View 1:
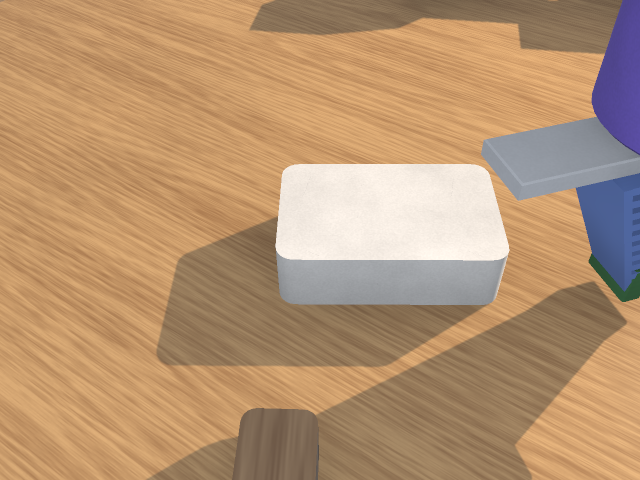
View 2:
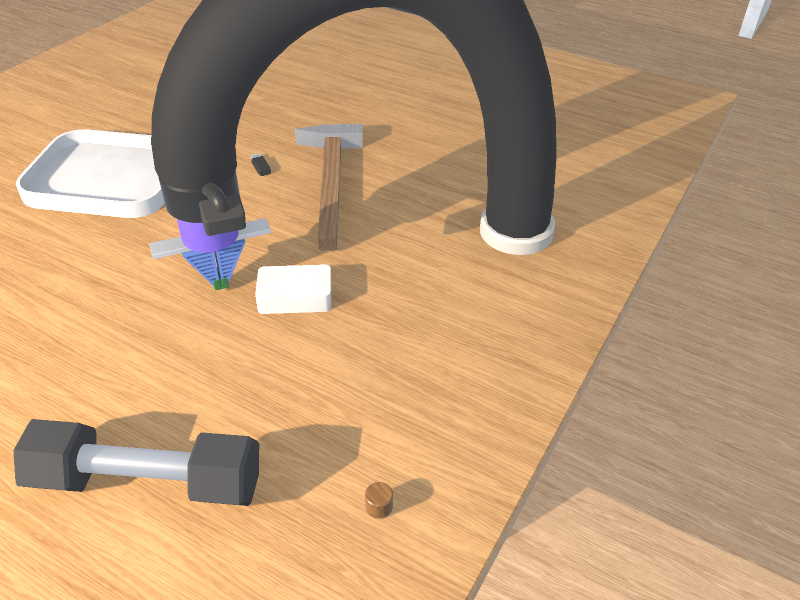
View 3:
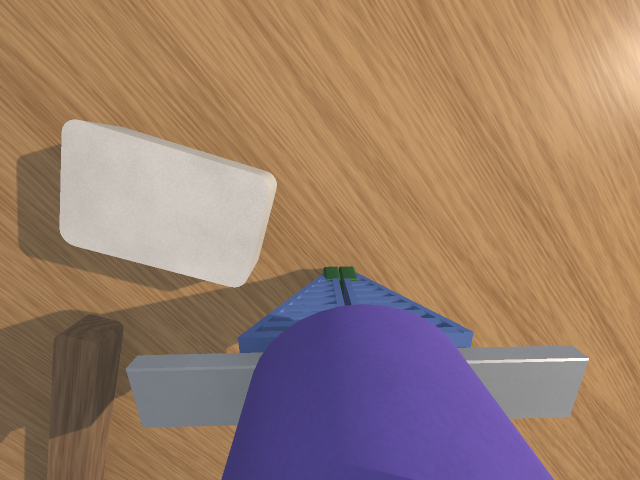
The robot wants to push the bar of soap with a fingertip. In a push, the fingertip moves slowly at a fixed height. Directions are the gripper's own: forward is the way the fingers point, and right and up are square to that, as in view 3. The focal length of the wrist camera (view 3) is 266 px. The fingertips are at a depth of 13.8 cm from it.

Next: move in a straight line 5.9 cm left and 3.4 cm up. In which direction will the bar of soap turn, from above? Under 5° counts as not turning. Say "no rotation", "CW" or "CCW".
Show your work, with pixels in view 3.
The push goes from (338, 284) to (216, 223).
In view 3, it goes mostly left.
The center of mass is at (176, 206). Projected to the push's height, it's at (181, 204).
The push's line passes through the center of mass.
Pushing left, through the center of mass, slides it with almost no turn.
Answer: no rotation
